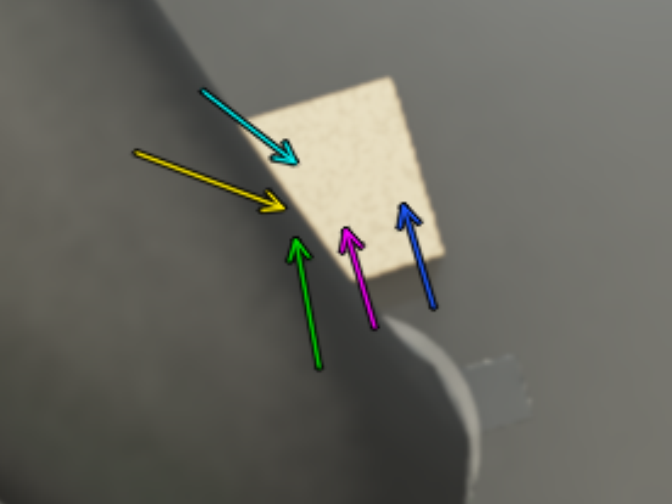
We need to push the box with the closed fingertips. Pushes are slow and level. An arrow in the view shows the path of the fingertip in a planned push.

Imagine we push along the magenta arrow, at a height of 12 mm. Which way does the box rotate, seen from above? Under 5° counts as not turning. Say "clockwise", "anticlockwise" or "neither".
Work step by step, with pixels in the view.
The push goes from [374, 327] to [346, 230].
In the view, it goes mostly up.
The center of mass is at [333, 192].
The push's line passes through the center of mass.
Pushing up, through the center of mass, slides it with almost no turn.
Answer: neither
